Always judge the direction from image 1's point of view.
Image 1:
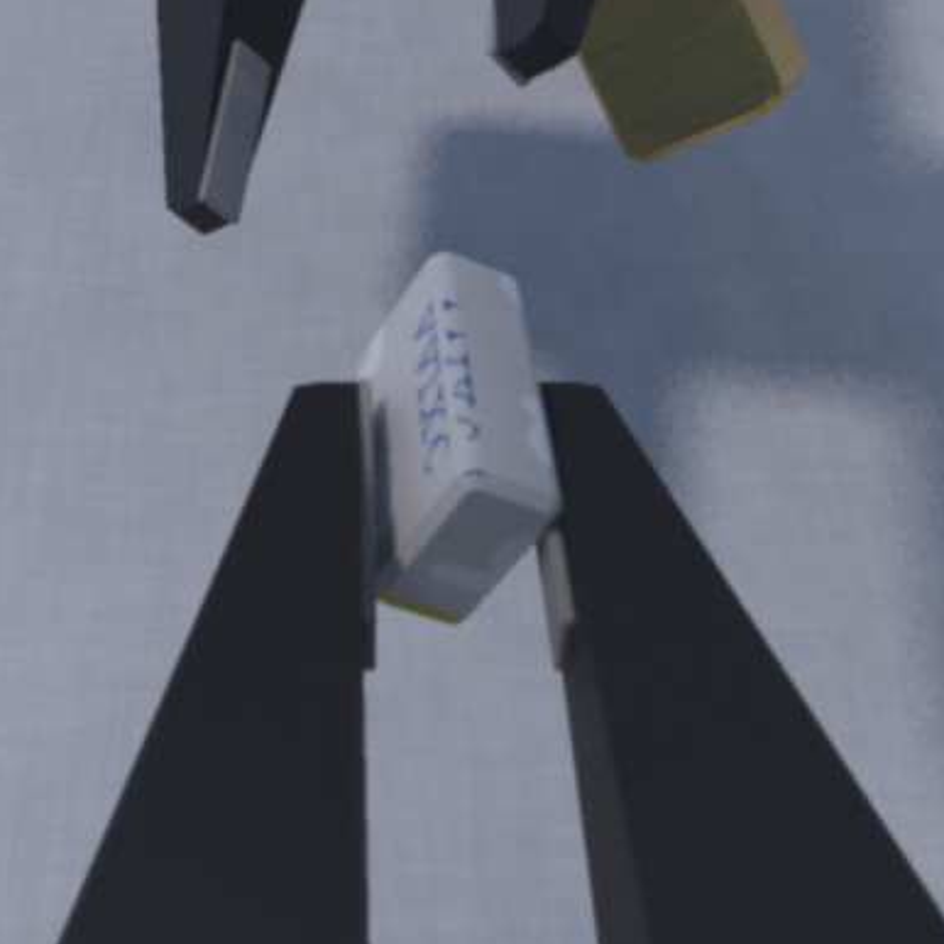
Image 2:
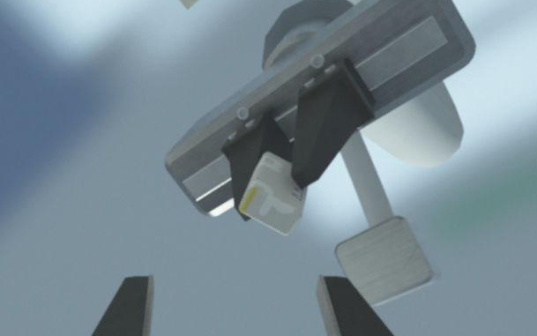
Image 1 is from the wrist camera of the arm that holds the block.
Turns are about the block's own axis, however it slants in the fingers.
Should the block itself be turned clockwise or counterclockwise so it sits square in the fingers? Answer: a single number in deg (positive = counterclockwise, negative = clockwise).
27
